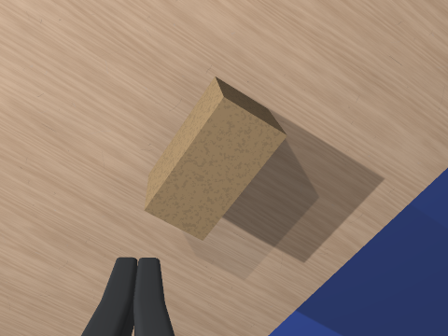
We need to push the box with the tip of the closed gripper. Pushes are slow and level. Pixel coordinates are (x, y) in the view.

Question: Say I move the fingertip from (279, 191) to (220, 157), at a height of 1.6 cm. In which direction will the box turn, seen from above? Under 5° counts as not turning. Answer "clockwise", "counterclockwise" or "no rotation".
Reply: no rotation
